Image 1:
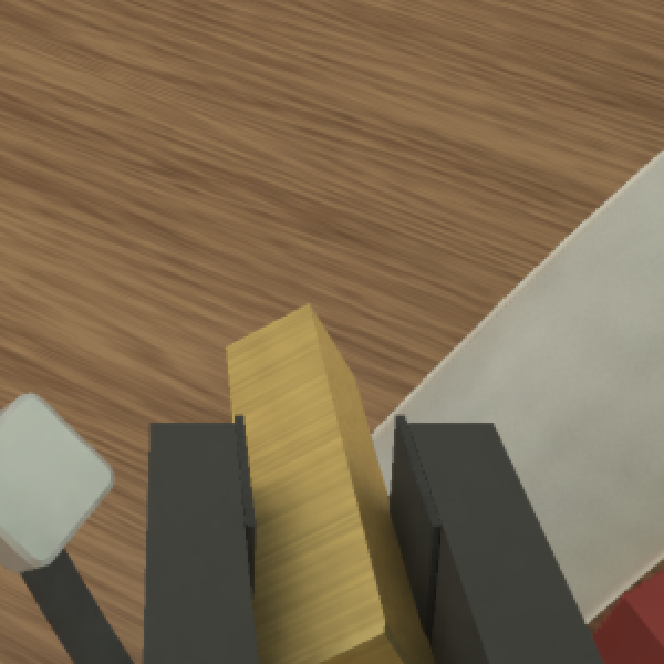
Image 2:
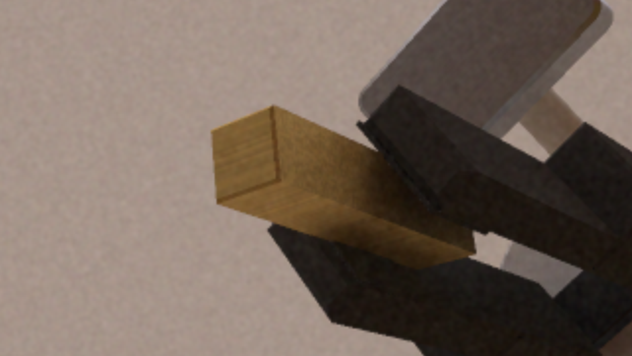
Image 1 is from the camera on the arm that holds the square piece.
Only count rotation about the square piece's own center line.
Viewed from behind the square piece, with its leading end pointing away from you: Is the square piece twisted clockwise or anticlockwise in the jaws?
Anticlockwise
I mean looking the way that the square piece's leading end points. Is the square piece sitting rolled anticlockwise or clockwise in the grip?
Anticlockwise
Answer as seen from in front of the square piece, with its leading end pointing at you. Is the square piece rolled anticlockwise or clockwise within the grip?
Clockwise
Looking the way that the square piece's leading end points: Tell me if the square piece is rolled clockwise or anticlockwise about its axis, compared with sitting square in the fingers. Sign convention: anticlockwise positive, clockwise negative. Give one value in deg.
+31
